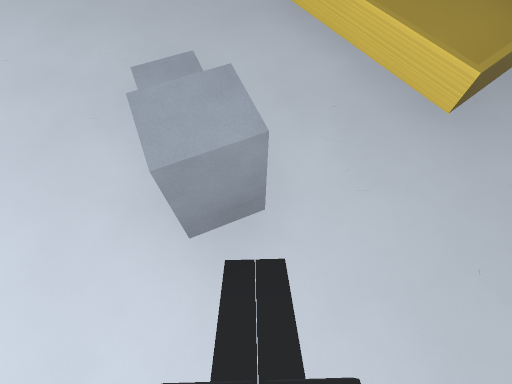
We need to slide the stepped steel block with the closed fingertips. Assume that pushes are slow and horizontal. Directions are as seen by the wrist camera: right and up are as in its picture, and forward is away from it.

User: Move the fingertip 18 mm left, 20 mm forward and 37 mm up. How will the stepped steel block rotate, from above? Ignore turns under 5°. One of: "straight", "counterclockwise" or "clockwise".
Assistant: straight

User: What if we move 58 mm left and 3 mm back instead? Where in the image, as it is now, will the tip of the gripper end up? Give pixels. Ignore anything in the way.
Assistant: (90, 274)

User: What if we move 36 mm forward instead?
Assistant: (255, 251)

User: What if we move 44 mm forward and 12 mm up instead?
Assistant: (255, 225)
